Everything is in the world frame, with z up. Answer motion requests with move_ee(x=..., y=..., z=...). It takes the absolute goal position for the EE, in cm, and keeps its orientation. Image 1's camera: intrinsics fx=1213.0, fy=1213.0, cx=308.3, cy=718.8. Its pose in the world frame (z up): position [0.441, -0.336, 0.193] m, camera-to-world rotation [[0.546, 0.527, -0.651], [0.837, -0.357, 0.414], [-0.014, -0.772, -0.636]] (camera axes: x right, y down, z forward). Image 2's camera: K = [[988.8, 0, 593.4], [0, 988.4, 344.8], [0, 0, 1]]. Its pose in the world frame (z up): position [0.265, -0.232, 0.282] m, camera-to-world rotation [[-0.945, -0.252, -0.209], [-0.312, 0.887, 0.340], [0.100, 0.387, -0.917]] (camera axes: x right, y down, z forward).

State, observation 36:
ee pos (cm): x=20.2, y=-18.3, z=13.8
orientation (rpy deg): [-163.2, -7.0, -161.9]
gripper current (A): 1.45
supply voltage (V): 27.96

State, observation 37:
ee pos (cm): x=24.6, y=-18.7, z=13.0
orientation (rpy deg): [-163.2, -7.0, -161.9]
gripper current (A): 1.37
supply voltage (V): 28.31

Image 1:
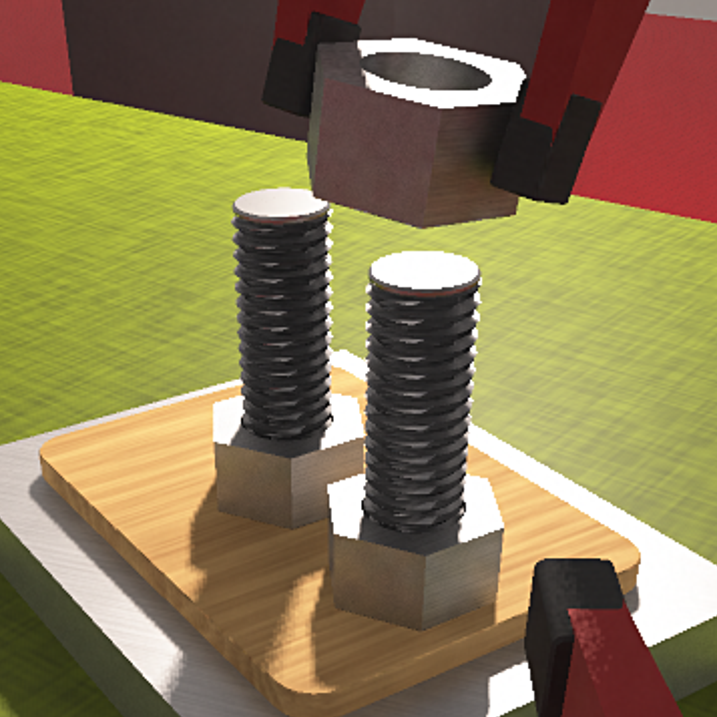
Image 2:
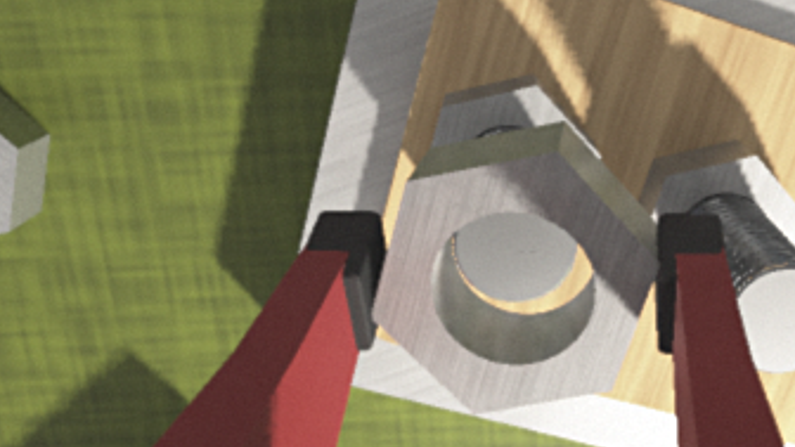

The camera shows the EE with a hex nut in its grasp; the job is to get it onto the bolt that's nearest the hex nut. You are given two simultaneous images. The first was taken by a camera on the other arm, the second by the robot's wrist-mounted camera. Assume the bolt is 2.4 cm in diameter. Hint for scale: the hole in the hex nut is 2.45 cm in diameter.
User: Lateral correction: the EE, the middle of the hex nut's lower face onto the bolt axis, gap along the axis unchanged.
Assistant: move_ee(x=24.6, y=-18.2, z=13.0)
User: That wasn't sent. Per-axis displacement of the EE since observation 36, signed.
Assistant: x=4.4, y=-0.4, z=-0.8
